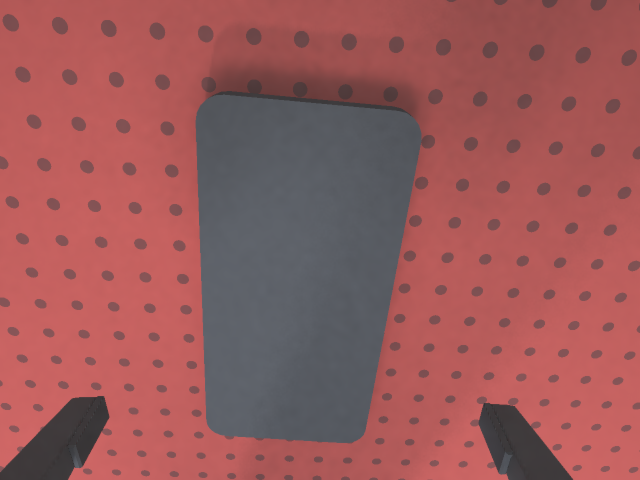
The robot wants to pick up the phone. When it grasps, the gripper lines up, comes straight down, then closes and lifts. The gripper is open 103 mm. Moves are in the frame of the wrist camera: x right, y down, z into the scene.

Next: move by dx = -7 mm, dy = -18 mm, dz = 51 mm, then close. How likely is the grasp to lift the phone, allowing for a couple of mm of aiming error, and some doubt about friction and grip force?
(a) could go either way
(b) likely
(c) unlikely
a

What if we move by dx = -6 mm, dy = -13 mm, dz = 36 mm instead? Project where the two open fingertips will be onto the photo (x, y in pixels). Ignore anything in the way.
[141, 330] and [427, 336]
